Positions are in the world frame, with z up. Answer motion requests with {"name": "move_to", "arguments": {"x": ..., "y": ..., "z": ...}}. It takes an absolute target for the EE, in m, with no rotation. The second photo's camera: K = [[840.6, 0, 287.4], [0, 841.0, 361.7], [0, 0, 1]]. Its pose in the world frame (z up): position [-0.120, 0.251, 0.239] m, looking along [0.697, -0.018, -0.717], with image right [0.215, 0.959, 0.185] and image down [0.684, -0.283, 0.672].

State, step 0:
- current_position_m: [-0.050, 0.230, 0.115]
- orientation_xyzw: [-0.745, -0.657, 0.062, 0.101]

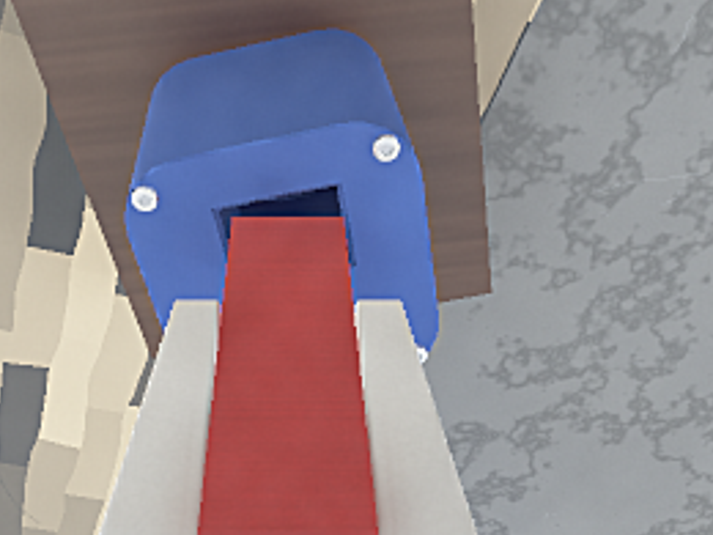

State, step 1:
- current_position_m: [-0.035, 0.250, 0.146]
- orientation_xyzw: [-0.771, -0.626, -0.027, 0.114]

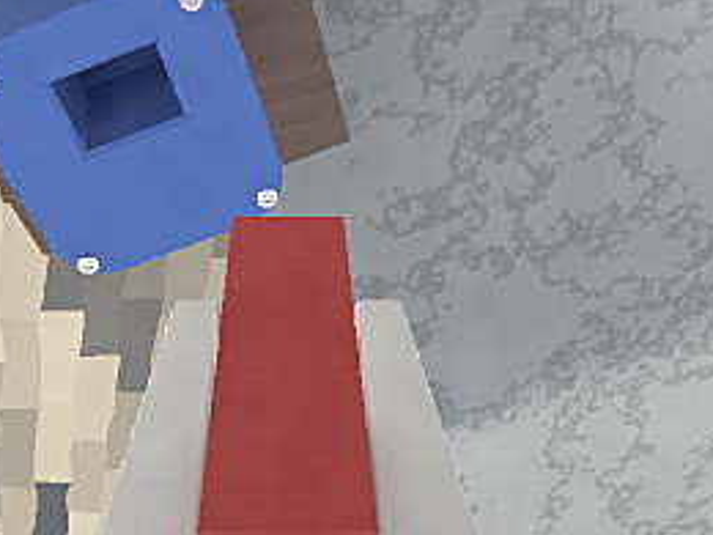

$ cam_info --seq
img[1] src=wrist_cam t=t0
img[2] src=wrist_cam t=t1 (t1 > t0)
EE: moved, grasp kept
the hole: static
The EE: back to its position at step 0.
{"name": "move_to", "arguments": {"x": -0.050, "y": 0.230, "z": 0.115}}
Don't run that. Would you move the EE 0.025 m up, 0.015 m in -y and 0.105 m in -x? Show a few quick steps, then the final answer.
Now at [-0.035, 0.250, 0.146]
Move by [-0.105, -0.015, 0.025]
x: -0.035 - 0.105 = -0.140
y: 0.250 - 0.015 = 0.235
z: 0.146 + 0.025 = 0.171
Answer: {"name": "move_to", "arguments": {"x": -0.140, "y": 0.235, "z": 0.171}}
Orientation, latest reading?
[-0.771, -0.626, -0.027, 0.114]
